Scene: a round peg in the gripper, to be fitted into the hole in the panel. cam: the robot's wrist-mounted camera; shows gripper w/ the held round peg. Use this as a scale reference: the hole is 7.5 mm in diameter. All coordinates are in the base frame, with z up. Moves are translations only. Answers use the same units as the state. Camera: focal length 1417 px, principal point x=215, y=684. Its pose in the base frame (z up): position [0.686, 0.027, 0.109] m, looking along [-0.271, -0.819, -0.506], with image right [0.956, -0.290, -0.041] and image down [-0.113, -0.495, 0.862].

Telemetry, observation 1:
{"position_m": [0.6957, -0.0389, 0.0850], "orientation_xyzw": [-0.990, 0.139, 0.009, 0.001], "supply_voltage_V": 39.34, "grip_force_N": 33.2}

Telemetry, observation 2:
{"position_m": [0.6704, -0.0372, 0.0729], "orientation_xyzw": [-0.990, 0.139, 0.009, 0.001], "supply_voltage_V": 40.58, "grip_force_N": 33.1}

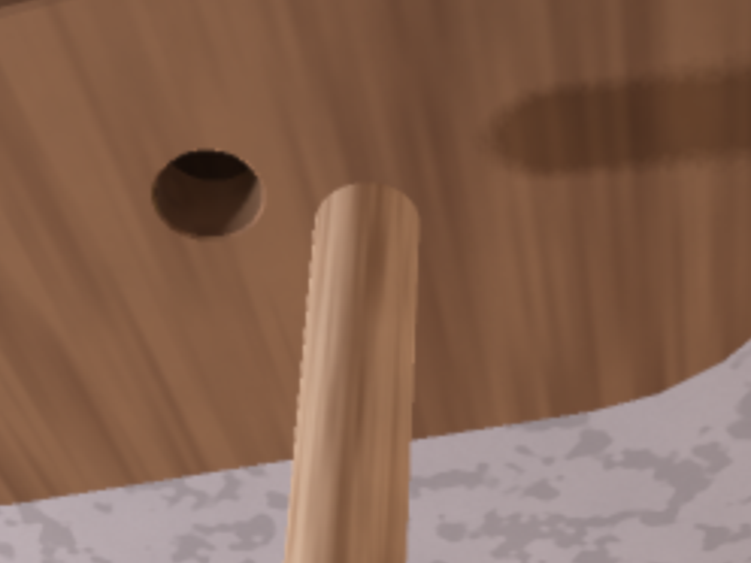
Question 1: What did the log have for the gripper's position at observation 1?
[0.6957, -0.0389, 0.0850]

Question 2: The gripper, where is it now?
[0.6704, -0.0372, 0.0729]
